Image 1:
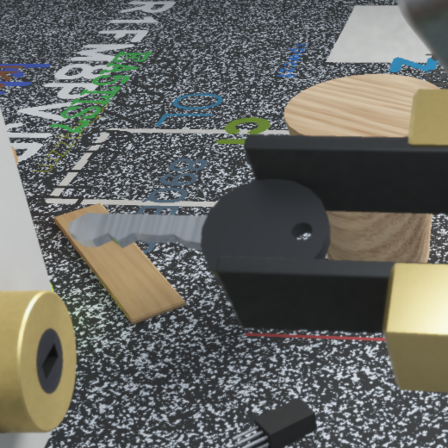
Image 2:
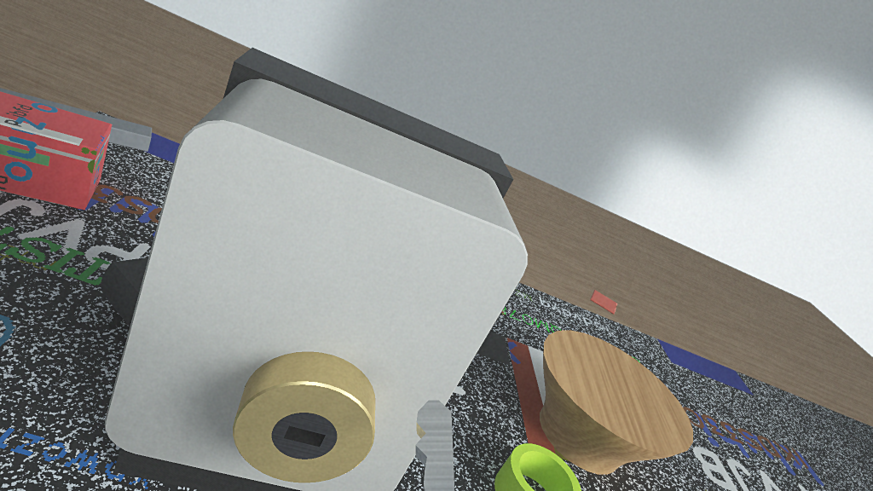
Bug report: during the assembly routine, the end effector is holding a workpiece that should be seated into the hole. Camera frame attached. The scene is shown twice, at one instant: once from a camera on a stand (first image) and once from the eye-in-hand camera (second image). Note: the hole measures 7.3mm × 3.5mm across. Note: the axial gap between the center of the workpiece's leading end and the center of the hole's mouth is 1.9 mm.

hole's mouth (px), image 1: (49, 361)
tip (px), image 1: (71, 229)
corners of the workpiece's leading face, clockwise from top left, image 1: (70, 221), (75, 229), (72, 237), (67, 230)
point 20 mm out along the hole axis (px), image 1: (152, 359)
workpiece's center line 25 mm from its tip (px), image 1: (193, 233)
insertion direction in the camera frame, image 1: [-1.00, 0.02, 0.07]
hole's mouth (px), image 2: (304, 436)
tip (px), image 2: (433, 405)
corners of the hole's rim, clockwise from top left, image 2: (289, 425), (325, 434), (319, 446), (283, 438)
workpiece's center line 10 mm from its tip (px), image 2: (433, 446)
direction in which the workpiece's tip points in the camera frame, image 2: [-0.02, -0.44, 0.90]
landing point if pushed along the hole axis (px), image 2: (432, 398)
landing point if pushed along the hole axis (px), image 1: (61, 230)
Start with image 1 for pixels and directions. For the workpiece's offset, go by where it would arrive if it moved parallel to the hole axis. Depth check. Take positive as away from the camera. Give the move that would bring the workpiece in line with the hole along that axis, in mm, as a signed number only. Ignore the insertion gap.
-6.5
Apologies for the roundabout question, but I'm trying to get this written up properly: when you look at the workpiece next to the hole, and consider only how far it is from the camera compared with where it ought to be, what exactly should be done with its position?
Move it closer to the camera
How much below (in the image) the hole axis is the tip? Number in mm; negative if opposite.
-25.4
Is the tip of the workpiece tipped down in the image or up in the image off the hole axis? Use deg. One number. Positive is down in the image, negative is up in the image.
-3
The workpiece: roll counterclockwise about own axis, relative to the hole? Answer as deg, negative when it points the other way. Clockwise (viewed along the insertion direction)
25
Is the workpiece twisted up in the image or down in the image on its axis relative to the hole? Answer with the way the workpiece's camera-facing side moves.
down
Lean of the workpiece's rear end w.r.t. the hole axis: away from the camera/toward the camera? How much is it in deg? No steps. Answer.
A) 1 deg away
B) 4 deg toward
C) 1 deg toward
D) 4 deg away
B
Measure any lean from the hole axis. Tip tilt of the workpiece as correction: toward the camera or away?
As correction, the tip should be tilted 4° toward the camera.
